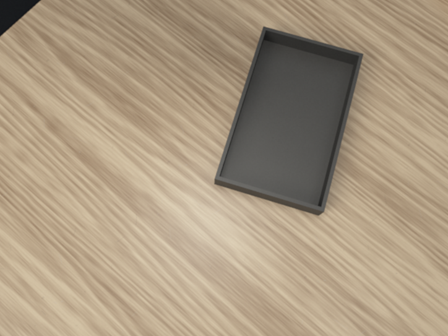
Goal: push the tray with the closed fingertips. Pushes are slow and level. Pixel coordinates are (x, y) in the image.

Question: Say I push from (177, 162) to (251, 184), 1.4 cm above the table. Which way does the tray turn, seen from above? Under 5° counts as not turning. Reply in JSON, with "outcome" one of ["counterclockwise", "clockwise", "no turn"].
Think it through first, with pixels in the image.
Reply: In the image, it goes mostly right.
The center of mass is at (289, 119).
The push's line passes below the center of mass.
Pushing right, below the center of mass, turns it counterclockwise.
Answer: {"outcome": "counterclockwise"}
